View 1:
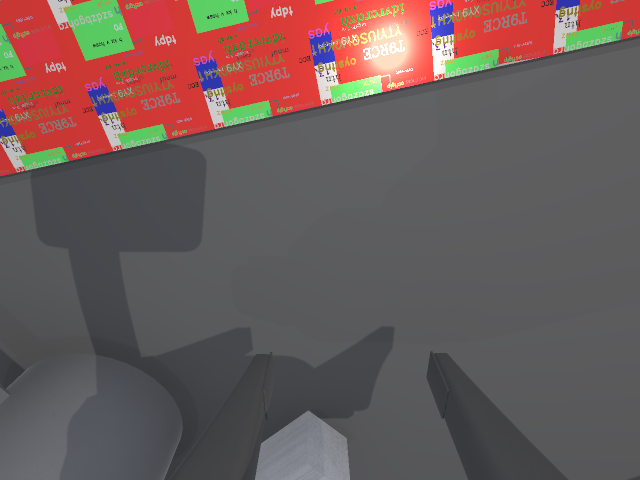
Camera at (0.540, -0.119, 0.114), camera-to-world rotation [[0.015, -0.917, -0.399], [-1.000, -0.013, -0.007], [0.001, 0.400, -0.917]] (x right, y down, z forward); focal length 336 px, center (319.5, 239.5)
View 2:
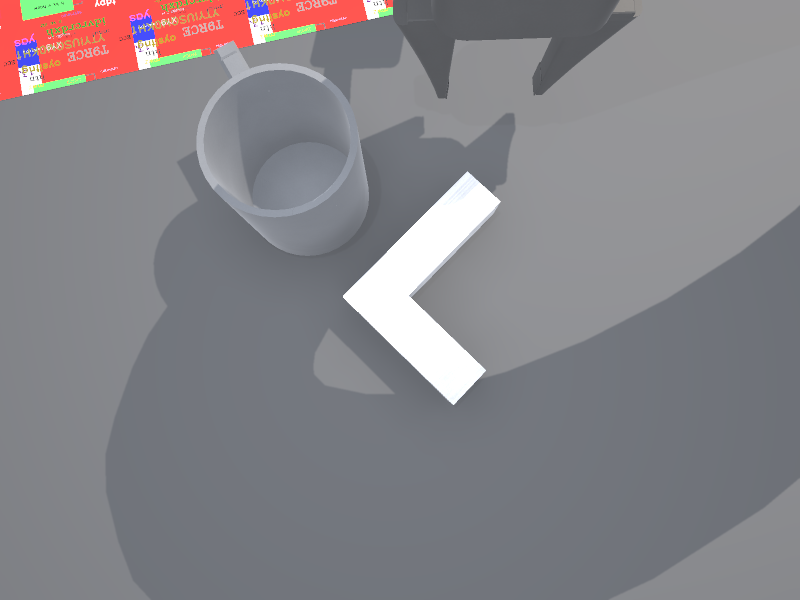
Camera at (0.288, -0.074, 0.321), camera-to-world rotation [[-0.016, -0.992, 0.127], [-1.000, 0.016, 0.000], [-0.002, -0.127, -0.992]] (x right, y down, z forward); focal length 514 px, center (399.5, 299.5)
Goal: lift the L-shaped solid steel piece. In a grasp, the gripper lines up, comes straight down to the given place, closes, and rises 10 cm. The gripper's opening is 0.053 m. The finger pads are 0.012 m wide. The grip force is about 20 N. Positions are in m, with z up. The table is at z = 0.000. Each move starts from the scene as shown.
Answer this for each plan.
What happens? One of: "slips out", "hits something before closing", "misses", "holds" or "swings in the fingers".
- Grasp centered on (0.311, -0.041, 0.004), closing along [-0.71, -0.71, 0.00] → misses
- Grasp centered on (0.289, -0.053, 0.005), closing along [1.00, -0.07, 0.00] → hits something before closing
